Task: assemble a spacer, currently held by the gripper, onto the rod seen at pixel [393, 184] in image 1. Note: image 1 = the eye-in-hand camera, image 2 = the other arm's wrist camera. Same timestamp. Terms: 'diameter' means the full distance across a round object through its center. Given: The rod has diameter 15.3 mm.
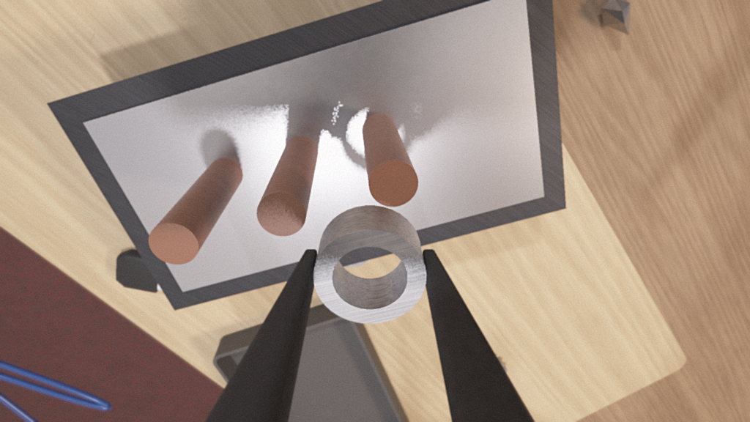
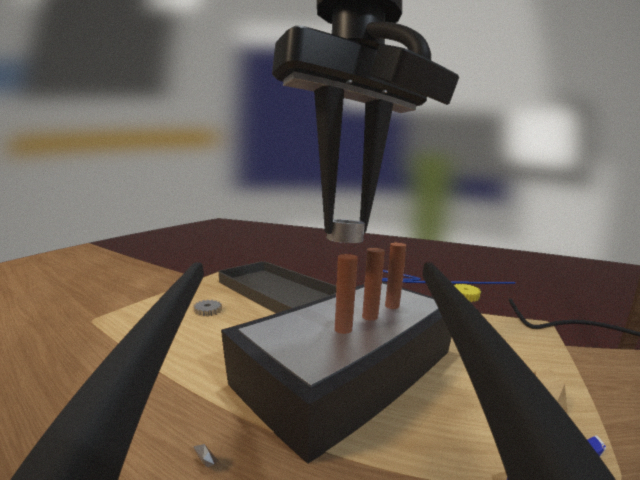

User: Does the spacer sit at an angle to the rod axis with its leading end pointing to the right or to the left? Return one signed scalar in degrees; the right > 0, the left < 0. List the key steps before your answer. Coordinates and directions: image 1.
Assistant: Leading end at (369, 250)
10 mm back along its center line: (369, 268)
If it were straight, that would be at (371, 268)
The difference has a component of 1.8 px to the left
At about 3.56 px/mm, that's 1.8 / 3.56 = 0.5 mm
Its rear end leans asin(0.5 / 10) = 3° that way, so its leading end points to the right
Answer: +3

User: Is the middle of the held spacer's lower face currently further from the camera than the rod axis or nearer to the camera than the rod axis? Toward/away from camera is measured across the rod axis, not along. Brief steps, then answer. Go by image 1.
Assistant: Image 1: leading end at (369, 250), rod at (393, 184)
Image 2: leading end at (344, 239), rod at (347, 256)
Let g be the gap along the axis, d the offset away from image 1's camera, and s the offset to the right in image 1
s ≈ -10.5 mm
In image 1 it looks 17.3 mm out along the axis: 0.39 g + 0.92 d + 0.1 s = 17.3
In image 2 it looks 14.1 mm out along the axis: 0.97 g + 0.19 d - 0.17 s = 14.1
Solving: g = 9.6 mm, d = 15.9 mm
Answer: further

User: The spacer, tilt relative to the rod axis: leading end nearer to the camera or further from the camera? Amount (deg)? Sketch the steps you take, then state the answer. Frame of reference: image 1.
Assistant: If it were straight, the spacer would be seen about 31° from end-on
It's seen about 31° from end-on
Its rear end leans 31 - 31 = 0°
Answer: 0 degrees
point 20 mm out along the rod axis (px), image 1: (401, 212)
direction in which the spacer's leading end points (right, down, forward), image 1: [0.00, -0.44, 0.90]
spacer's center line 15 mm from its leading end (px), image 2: (346, 221)
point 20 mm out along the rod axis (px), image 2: (348, 231)
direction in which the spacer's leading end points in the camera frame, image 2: [-0.07, 0.98, 0.18]
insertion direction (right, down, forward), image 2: [-0.02, 0.98, 0.20]
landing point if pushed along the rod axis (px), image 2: (344, 250)
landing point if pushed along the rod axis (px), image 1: (368, 234)

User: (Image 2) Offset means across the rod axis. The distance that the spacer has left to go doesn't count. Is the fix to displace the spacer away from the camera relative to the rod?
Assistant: No

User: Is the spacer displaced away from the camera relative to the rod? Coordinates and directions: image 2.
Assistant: Yes
